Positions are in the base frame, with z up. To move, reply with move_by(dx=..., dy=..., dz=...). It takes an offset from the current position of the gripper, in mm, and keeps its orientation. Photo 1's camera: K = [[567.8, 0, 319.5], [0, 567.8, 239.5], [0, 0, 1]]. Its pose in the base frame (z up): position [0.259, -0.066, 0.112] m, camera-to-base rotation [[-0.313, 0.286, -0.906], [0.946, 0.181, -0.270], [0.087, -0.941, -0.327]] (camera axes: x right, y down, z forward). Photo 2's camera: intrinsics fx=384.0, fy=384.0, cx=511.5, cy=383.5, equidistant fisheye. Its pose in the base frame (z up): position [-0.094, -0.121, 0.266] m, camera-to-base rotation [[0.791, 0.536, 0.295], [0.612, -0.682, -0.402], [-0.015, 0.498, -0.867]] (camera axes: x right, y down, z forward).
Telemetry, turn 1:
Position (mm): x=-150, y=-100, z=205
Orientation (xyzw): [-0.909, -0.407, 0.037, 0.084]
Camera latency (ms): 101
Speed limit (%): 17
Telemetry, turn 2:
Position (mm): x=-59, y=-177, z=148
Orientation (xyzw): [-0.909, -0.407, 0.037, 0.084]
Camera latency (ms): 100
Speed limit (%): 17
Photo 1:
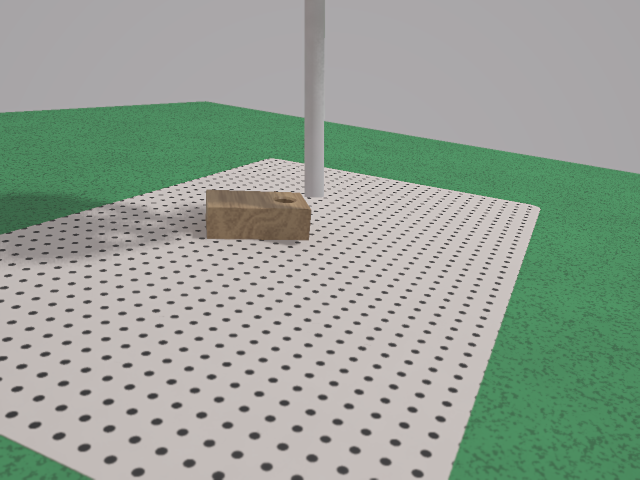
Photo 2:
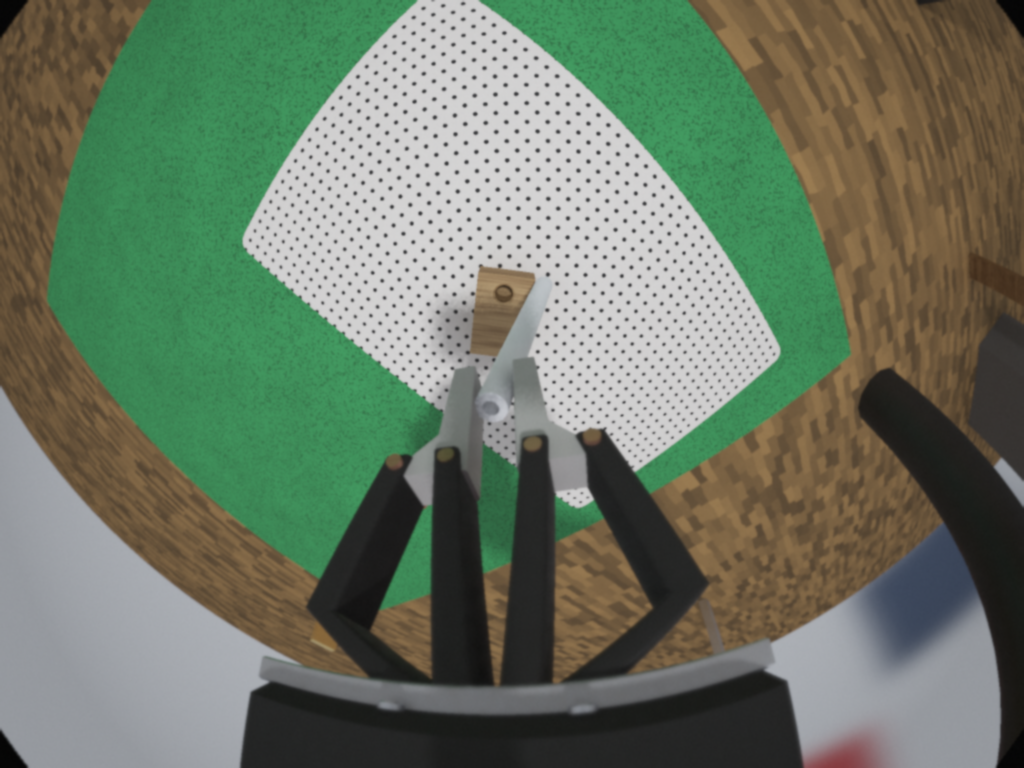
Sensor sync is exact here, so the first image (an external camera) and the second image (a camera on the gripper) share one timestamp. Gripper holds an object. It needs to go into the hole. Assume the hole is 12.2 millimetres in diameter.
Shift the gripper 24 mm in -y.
move_by(dx=0, dy=-24, dz=0)

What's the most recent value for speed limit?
17%

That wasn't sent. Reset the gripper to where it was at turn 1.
move_by(dx=-91, dy=77, dz=57)
